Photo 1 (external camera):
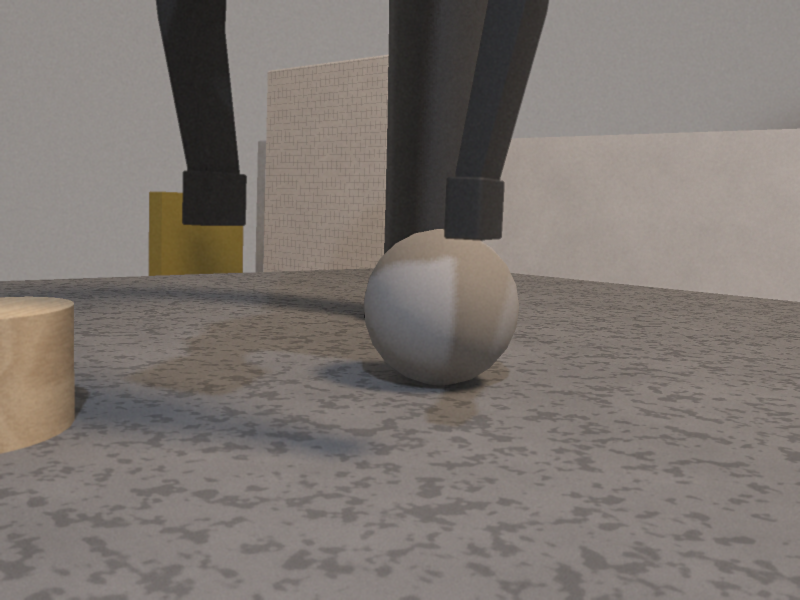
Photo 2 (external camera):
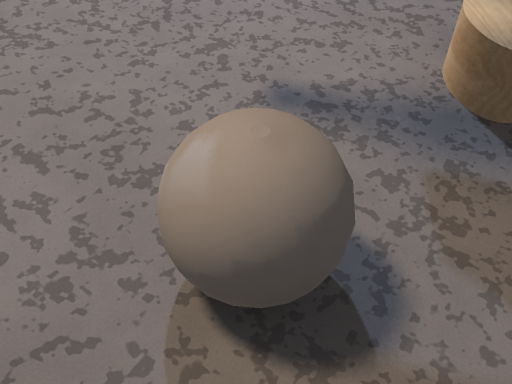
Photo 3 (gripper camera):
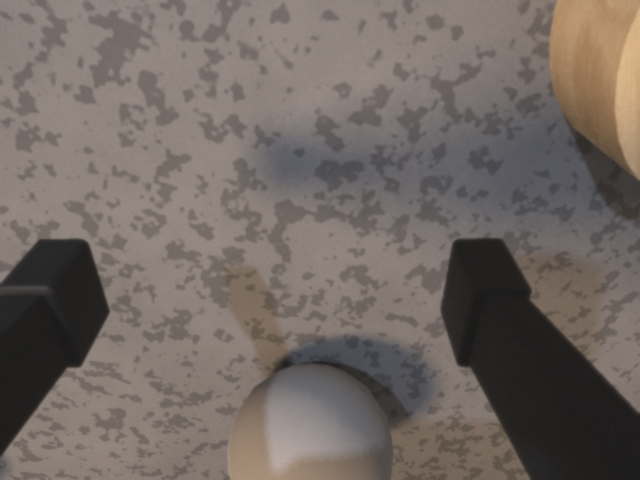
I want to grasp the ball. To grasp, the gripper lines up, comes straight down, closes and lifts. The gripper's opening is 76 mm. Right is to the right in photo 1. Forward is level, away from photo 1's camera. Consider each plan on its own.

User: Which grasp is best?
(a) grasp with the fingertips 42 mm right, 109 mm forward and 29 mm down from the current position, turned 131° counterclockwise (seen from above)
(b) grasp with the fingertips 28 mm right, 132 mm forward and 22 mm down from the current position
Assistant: (a)

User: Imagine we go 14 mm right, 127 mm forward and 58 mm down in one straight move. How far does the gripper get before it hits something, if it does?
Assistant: About 90 mm

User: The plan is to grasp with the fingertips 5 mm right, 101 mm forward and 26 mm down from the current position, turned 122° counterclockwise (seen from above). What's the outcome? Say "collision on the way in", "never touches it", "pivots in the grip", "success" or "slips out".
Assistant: slips out

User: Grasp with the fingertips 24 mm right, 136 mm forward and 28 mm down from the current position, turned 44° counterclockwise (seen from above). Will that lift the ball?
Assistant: No

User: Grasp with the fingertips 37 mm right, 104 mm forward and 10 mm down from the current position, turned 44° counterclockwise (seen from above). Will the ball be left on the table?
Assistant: Yes.

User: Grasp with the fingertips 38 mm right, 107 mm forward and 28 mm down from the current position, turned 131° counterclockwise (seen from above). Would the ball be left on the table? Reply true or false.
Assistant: false
